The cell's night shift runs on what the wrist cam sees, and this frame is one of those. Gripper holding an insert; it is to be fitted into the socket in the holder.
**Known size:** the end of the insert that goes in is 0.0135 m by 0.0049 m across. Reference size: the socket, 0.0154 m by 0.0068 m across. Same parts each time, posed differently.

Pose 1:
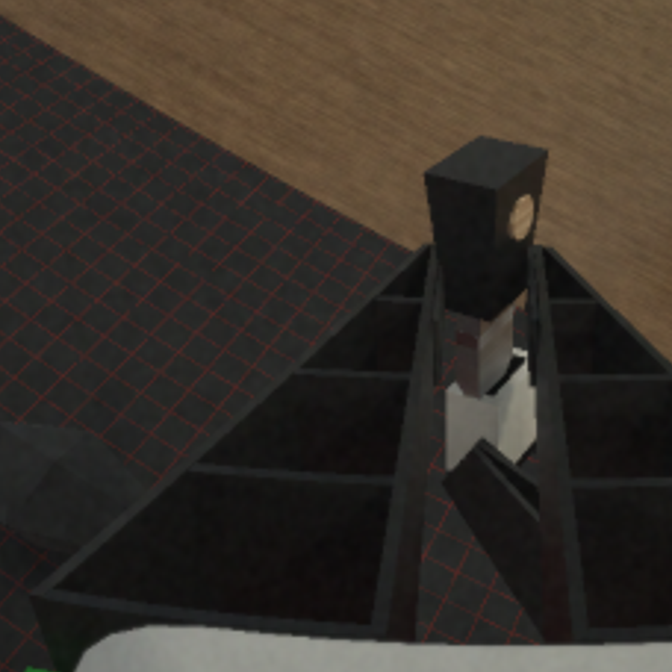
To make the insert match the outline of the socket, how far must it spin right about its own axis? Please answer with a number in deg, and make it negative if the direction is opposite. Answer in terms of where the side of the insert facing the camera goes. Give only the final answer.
0.8
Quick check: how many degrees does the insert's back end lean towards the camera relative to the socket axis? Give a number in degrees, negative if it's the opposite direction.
0.0
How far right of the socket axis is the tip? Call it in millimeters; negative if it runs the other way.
-2.2
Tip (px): (484, 384)

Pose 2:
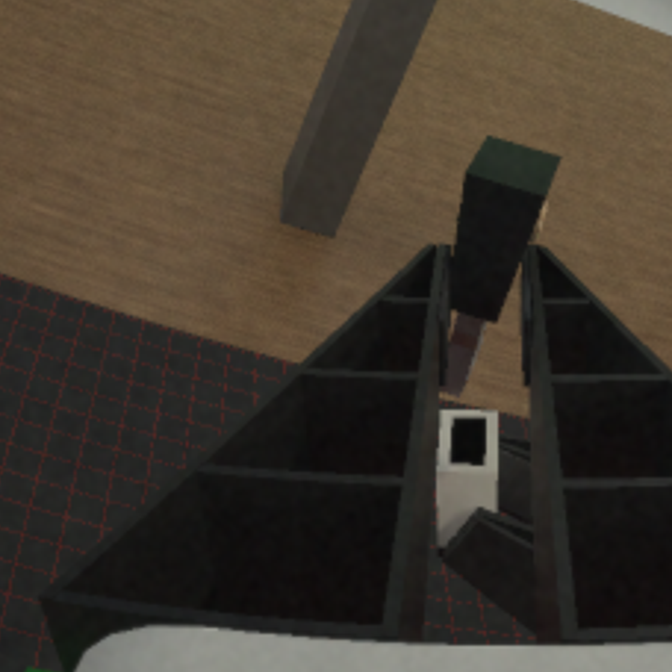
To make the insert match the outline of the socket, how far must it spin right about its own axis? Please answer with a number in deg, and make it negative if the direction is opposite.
11.0
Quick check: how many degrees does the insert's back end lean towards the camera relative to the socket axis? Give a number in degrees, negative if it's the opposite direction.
-0.1
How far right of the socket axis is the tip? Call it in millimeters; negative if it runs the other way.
-2.5
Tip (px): (455, 381)

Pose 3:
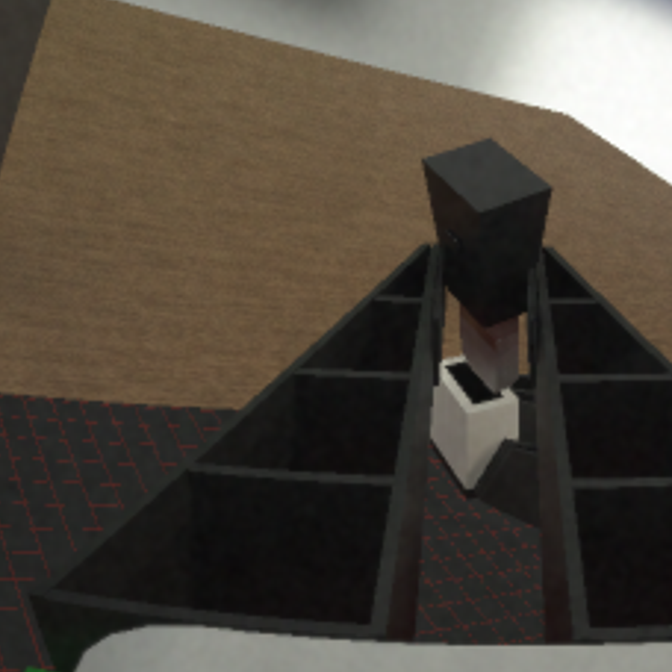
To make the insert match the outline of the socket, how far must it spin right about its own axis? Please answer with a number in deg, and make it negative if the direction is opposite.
-6.7
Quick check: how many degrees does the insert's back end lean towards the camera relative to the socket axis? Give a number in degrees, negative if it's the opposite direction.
8.2
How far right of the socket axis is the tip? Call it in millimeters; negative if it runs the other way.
3.2
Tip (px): (489, 376)

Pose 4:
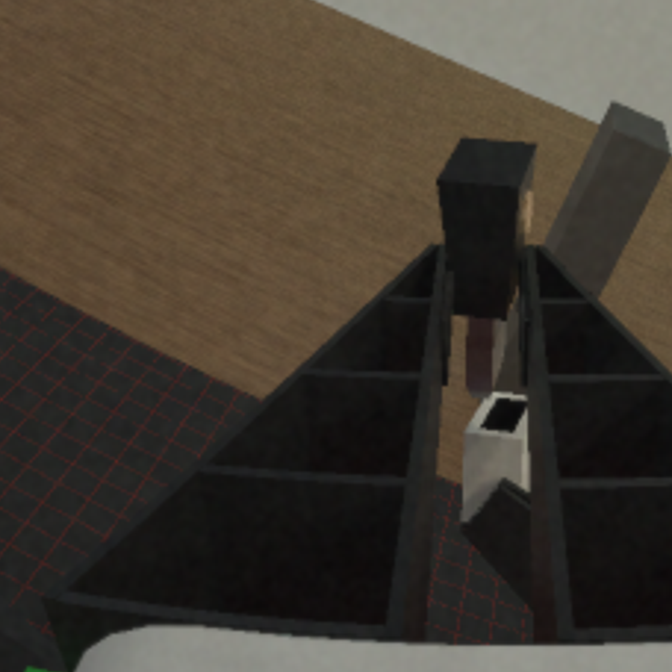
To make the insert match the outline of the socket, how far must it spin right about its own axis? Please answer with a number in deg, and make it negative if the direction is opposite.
-3.3
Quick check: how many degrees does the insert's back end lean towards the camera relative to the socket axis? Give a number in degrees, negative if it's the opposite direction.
11.2
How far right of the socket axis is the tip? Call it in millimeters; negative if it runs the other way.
-4.0
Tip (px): (485, 384)

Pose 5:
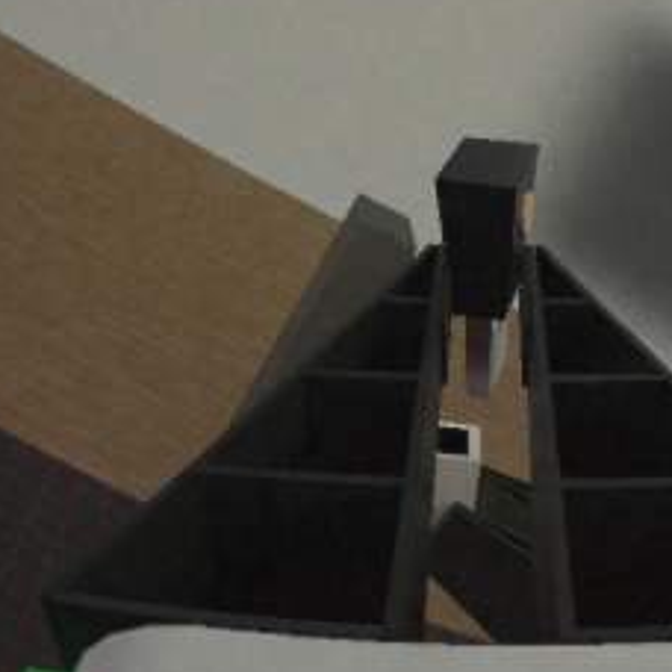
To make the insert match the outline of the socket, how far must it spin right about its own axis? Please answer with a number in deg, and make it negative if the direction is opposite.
12.9
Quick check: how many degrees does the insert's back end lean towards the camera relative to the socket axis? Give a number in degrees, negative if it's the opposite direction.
18.0
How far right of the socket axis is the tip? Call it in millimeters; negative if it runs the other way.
5.3
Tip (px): (485, 384)
